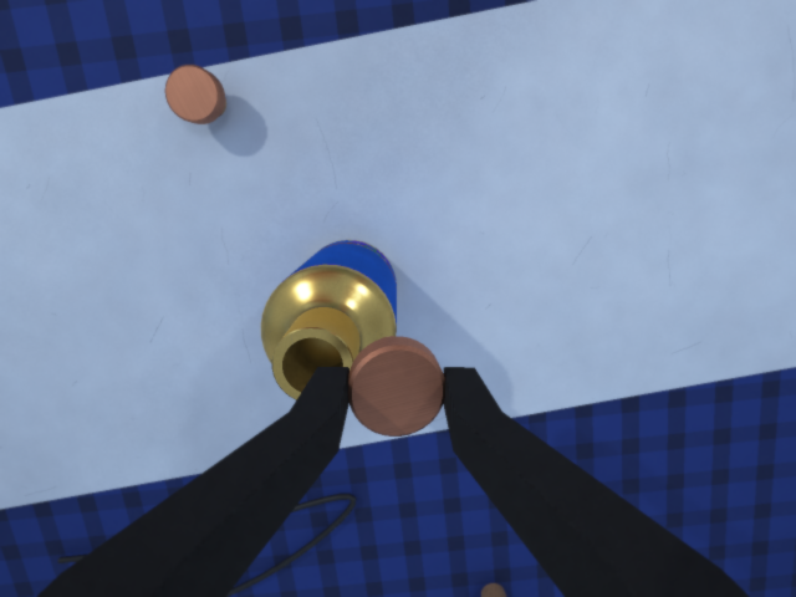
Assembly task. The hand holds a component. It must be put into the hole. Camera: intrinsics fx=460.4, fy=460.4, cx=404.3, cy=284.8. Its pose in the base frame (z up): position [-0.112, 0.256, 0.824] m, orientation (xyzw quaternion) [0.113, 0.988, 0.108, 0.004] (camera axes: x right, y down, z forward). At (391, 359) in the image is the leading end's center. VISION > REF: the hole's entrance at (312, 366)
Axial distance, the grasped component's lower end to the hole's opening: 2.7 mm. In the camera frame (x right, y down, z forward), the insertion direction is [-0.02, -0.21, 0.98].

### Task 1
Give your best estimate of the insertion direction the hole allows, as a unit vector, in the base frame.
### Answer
[0.00, 0.00, -1.00]
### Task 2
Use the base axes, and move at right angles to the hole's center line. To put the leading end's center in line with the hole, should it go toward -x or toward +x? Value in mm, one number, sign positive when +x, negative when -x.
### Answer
24.2
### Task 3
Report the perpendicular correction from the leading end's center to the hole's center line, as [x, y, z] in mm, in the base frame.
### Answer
[24.2, -2.3, 0.0]
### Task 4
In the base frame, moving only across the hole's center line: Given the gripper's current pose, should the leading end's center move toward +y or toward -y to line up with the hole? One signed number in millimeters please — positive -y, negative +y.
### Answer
2.3
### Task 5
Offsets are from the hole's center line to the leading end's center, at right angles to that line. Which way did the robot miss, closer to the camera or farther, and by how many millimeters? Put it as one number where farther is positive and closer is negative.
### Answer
-9.3 mm
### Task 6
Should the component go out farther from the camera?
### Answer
Yes
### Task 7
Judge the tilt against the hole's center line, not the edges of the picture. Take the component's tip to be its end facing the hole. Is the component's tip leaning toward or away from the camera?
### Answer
It's leaning away from the camera.
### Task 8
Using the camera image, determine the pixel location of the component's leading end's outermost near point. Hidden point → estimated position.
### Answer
(397, 336)
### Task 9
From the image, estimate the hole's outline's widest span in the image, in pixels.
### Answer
61
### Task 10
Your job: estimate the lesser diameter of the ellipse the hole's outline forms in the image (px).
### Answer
57
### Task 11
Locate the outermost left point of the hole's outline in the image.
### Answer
(282, 359)
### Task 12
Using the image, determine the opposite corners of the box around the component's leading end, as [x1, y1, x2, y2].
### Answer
[366, 336, 415, 382]
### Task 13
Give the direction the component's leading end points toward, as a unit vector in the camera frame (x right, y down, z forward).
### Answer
[-0.10, -0.21, 0.97]
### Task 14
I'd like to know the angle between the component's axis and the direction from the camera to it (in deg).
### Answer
21
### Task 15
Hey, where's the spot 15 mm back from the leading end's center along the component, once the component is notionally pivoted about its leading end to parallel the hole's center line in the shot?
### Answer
(390, 380)
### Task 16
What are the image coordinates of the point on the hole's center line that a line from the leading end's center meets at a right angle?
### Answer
(311, 370)
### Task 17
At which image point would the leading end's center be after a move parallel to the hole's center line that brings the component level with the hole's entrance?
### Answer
(391, 356)
